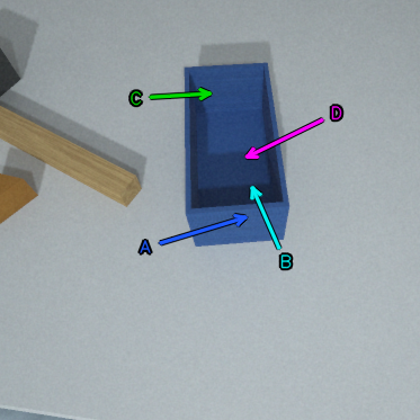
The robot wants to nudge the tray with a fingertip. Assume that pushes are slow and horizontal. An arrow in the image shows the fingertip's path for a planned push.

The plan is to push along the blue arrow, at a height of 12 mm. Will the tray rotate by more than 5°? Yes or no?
Yes
